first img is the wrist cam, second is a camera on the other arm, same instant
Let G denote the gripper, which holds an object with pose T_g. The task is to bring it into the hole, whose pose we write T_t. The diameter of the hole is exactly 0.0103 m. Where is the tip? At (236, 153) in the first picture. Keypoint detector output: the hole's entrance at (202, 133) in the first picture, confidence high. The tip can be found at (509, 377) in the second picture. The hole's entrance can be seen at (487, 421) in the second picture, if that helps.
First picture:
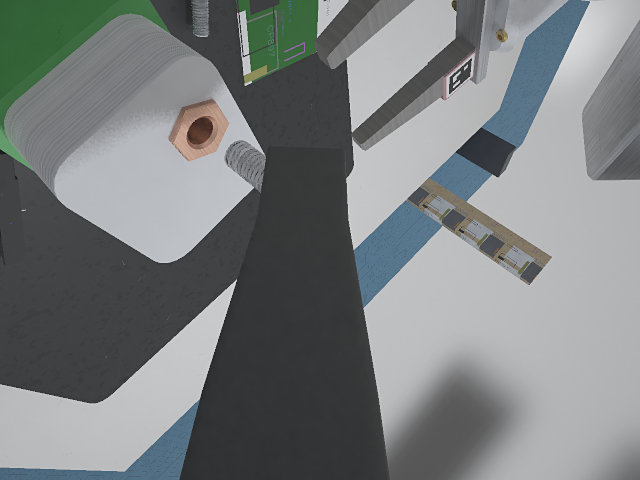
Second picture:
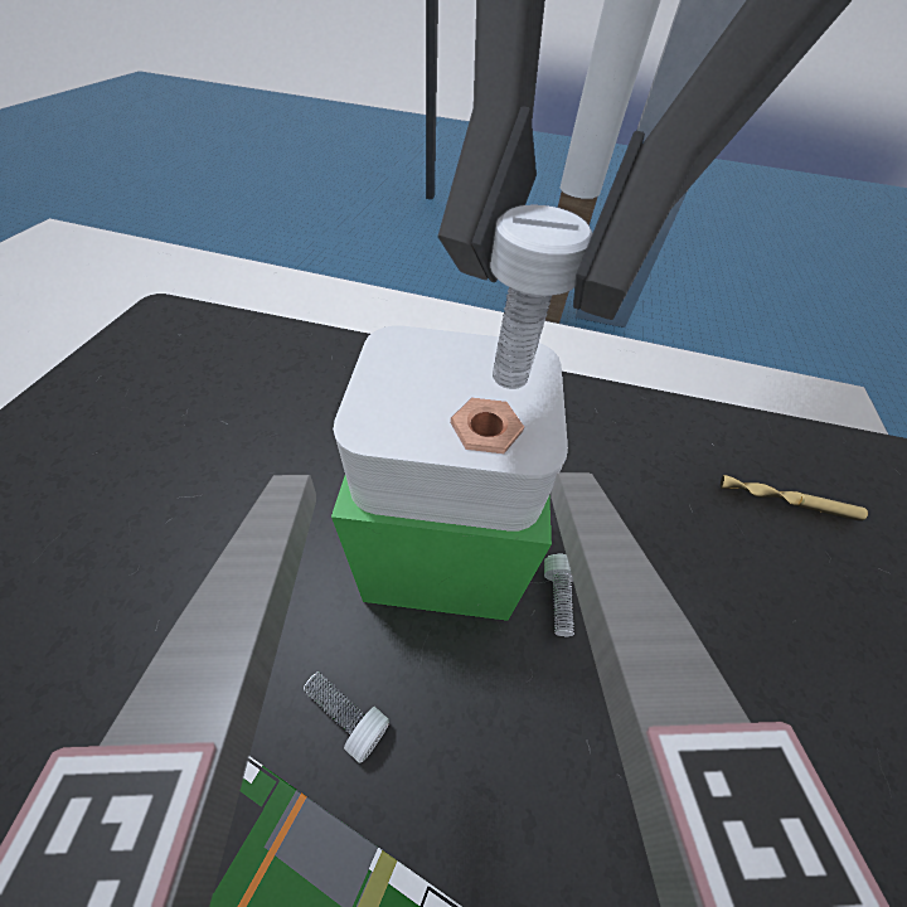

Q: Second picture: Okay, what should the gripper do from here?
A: Move the object 4 mm to the left and 1 mm away from the viewer. Then guide it straight in.
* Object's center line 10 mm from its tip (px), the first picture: (256, 169)
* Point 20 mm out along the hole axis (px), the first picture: (239, 162)
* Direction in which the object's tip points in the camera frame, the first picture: [-0.71, -0.57, 0.41]
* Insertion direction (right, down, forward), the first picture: [-0.71, -0.58, 0.40]
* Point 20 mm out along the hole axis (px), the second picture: (496, 371)
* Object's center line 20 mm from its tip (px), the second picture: (525, 312)
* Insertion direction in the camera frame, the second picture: [-0.06, 0.61, 0.79]
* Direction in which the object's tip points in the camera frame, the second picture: [-0.07, 0.60, 0.80]
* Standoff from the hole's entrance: 20 mm
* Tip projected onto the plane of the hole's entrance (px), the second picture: (499, 425)
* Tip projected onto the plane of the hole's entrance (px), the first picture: (199, 124)
